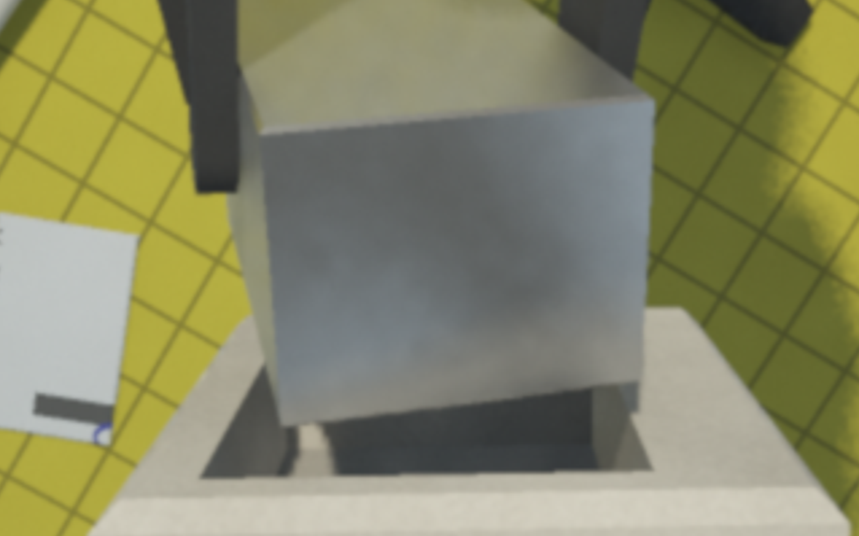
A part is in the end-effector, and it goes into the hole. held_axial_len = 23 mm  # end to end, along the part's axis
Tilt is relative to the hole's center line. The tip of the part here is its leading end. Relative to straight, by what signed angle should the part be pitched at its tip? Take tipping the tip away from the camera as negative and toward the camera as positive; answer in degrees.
+13°
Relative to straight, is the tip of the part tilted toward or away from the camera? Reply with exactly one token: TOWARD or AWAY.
AWAY
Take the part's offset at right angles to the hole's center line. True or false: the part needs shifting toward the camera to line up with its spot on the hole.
True
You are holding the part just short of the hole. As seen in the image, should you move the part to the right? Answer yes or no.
Yes
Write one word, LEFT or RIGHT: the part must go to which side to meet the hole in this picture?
RIGHT
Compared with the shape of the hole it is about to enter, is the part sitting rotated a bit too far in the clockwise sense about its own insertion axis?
No
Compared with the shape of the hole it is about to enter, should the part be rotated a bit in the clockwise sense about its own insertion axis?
Yes
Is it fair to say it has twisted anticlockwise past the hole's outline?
Yes
